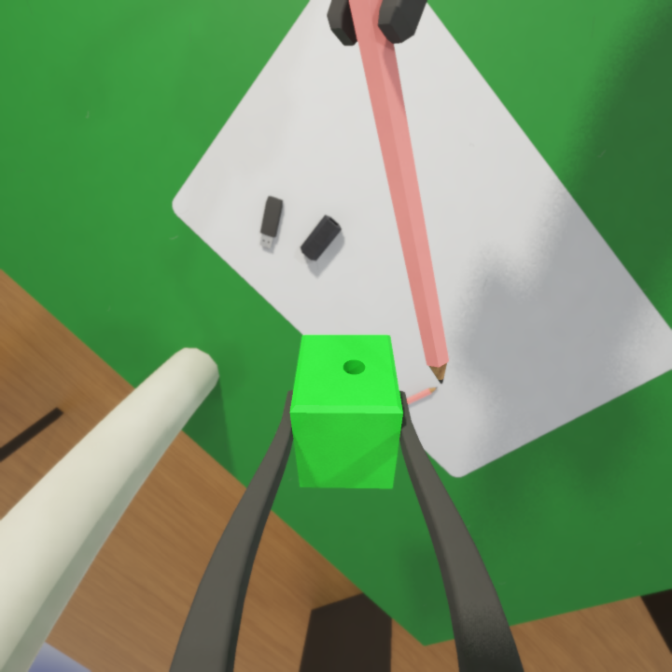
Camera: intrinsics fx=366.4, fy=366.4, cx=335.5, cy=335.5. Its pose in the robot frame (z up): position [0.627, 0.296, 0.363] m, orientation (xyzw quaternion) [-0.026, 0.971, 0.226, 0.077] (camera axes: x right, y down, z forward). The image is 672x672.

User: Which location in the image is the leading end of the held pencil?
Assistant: [441, 383]

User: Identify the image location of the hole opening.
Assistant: [354, 367]

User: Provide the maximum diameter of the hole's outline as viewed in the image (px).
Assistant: 22 px

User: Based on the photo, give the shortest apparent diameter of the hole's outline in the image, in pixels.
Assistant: 15 px

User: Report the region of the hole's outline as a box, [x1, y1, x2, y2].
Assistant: [342, 359, 365, 374]

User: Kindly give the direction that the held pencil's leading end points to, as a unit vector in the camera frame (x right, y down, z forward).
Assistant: [0.29, 0.82, 0.49]

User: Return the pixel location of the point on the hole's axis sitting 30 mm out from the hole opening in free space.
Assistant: [355, 298]

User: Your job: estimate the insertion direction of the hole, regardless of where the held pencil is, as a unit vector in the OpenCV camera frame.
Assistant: [0.02, 0.80, 0.60]

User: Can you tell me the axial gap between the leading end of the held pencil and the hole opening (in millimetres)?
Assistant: 11.3 mm

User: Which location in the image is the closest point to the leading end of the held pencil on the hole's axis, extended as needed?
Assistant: [354, 343]

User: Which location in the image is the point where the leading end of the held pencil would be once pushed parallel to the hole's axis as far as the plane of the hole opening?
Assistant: [436, 408]

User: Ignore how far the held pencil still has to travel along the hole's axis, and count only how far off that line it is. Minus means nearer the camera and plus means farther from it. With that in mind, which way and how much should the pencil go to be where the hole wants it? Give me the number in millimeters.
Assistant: +15.2 mm

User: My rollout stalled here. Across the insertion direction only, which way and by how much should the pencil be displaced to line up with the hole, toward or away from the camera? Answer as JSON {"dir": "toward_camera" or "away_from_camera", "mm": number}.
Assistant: {"dir": "away_from_camera", "mm": 15.2}

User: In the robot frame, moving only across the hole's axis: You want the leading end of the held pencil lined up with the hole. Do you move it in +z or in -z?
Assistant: -z

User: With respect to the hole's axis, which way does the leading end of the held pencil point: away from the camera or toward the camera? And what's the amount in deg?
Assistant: toward, 3°

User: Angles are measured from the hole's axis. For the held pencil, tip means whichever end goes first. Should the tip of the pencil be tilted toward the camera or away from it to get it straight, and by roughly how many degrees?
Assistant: Away from the camera, 3°

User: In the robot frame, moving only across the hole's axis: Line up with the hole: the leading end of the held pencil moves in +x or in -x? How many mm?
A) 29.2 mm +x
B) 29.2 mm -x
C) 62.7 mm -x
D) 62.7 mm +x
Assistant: A

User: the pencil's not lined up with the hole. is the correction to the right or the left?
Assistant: to the left

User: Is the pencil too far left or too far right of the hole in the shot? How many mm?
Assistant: Right, 29.8 mm

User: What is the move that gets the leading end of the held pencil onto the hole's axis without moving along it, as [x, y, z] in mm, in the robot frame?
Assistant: [29.2, -3.0, -16.0]

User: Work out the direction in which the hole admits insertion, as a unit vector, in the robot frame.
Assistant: [0.00, 0.98, -0.19]

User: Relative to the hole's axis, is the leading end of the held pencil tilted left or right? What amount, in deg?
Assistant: right, 17°

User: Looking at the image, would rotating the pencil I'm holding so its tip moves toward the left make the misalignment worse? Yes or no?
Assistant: No

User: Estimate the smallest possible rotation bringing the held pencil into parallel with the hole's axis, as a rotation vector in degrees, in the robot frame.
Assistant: [-4, -3, -16]
